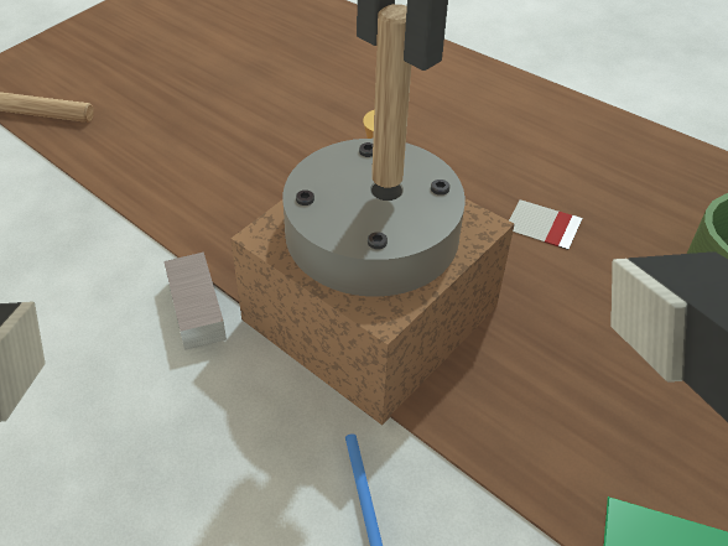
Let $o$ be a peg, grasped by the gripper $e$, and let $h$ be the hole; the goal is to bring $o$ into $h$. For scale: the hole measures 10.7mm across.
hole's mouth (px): [386, 189]
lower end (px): [387, 179]
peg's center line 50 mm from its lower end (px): [394, 51]
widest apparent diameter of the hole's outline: 31 px
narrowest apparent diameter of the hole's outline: 20 px
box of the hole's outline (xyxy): [371, 179, 402, 199]
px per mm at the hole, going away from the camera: 1.9
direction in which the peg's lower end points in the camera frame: [0.09, 0.71, 0.69]
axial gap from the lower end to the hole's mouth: 8.1 mm
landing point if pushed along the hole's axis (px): [386, 196]
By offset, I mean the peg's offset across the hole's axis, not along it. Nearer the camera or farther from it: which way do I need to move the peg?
Farther from it.
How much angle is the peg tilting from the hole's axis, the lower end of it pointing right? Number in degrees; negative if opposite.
0
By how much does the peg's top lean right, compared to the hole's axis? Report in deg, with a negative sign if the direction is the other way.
0
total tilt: 0°
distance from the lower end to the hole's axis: 3.9 mm
